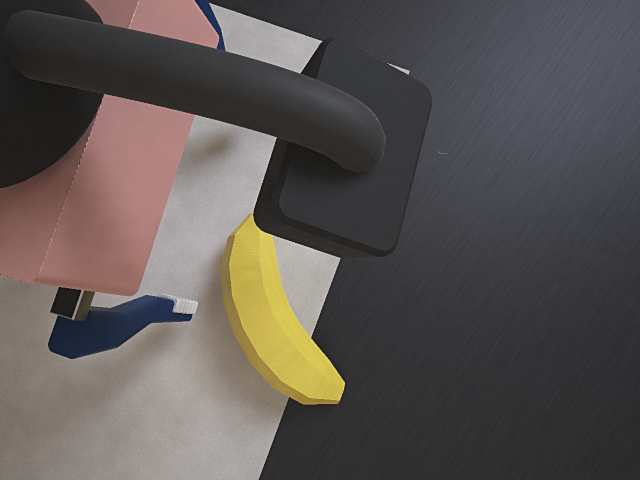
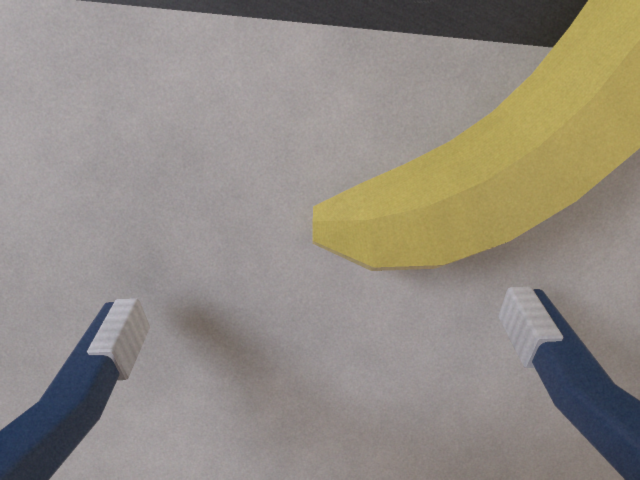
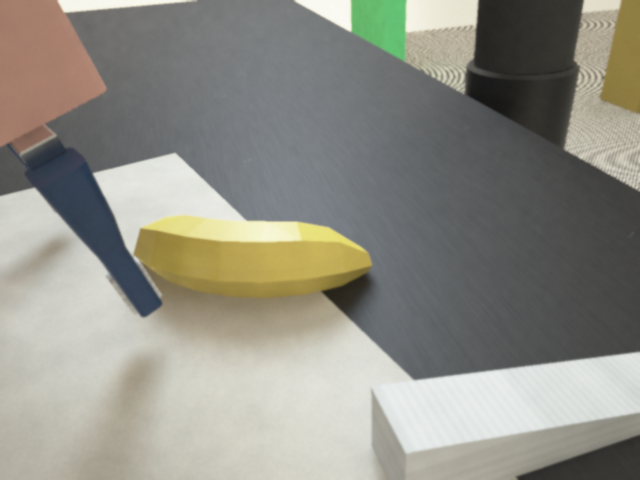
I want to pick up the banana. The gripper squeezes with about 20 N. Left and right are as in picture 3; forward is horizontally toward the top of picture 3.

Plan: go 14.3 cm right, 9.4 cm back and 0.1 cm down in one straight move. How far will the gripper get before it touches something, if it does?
About 5.7 cm
